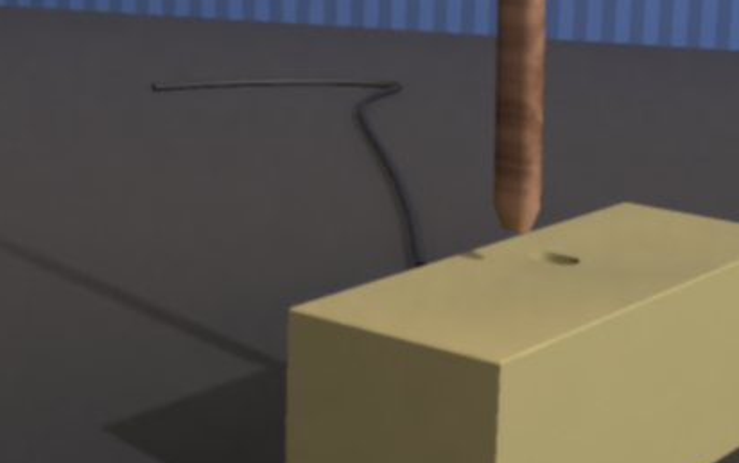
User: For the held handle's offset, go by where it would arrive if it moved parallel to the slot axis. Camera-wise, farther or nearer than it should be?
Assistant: Nearer
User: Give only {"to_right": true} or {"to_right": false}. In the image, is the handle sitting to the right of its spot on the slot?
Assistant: {"to_right": false}
